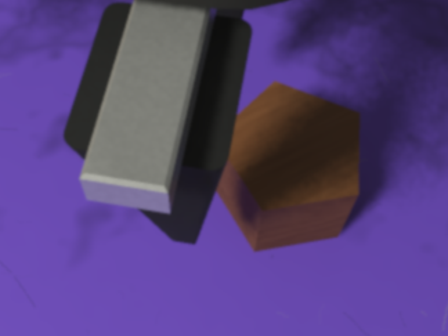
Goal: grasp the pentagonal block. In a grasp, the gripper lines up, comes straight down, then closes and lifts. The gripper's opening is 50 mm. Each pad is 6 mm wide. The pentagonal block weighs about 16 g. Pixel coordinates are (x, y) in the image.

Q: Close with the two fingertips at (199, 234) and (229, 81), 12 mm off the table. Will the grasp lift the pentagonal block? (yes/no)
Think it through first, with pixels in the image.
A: Way in: clear.
The fingers overlap it by 15 mm from their tips.
They only catch its edge, so the first finger pushes it aside.
Answer: no
